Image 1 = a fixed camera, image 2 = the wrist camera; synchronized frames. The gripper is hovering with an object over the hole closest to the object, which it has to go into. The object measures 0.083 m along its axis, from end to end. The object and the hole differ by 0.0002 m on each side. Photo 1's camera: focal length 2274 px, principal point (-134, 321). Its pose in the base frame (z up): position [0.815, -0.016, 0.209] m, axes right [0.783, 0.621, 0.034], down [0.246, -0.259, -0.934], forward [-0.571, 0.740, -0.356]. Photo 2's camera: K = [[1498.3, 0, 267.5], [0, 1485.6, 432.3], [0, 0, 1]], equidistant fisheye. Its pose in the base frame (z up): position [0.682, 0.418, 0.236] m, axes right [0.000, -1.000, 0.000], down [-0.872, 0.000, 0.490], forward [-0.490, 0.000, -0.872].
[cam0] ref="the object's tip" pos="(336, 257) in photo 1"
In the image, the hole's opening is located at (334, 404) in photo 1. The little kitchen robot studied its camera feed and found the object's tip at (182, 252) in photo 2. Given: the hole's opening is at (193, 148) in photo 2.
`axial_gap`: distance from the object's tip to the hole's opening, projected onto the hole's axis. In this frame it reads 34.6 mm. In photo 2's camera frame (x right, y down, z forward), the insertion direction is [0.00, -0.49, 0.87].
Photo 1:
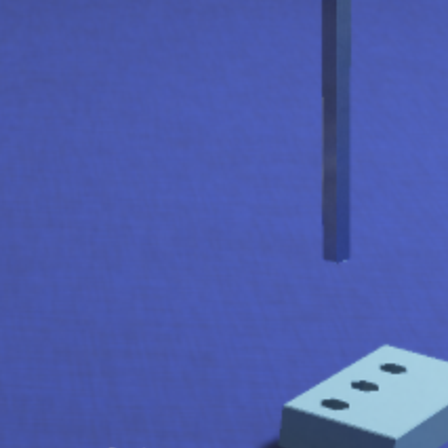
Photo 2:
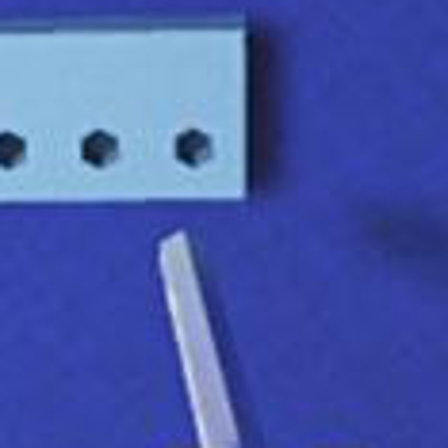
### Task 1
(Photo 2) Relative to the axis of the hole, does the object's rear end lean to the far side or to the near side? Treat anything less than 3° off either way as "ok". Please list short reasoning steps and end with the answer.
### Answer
If it were straight, the object would be seen about 23° from end-on
It's seen about 25° from end-on
Its rear end leans 25 - 23 = 2° to the far side, so its tip points to the near side
Final answer: ok
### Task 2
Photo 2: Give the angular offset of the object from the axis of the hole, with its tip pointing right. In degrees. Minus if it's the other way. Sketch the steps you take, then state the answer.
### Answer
Tip at (182, 252)
30 mm back along its center line: (209, 354)
If it were straight, that would be at (170, 347)
The difference has a component of 39.9 px right
At about 8.35 px/mm, that's 39.9 / 8.35 = 4.8 mm
Its rear end leans asin(4.8 / 30) = 9° that way, so its tip points left
Final answer: -9
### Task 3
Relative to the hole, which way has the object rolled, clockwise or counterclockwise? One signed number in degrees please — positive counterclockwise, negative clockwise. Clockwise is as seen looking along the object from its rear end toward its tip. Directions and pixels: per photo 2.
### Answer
0
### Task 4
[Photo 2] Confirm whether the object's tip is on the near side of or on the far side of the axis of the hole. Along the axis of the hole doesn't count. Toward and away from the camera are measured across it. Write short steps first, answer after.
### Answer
Photo 2: tip at (182, 252), hole at (193, 148)
Photo 1: tip at (336, 257), hole at (334, 404)
Let g be the gap along the axis, d the offset away from photo 2's camera, and s the offset to the right in photo 2
s ≈ 0.6 mm
In photo 2 it looks 14.5 mm out along the axis: 0.32 g + 0.95 d = 14.5
In photo 1 it looks 32.6 mm out along the axis: 0.93 g + 0.21 d - 0.31 s = 32.6
Solving: g = 34.4 mm, d = 3.7 mm
Final answer: Far side
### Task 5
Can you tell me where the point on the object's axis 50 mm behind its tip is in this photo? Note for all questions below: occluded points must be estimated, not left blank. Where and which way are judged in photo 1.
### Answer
(336, 45)
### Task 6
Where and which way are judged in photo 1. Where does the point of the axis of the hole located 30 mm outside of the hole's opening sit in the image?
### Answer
(349, 280)
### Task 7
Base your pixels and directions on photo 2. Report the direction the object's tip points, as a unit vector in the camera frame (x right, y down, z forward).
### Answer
[-0.16, -0.52, 0.84]
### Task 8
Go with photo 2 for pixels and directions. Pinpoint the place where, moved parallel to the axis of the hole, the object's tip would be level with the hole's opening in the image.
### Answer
(194, 170)
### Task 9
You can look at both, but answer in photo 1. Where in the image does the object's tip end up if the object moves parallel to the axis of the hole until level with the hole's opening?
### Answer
(320, 400)
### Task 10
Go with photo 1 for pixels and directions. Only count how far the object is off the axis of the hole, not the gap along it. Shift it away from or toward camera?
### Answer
Toward
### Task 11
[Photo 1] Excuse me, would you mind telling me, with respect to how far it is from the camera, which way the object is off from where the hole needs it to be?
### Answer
Too far from the camera
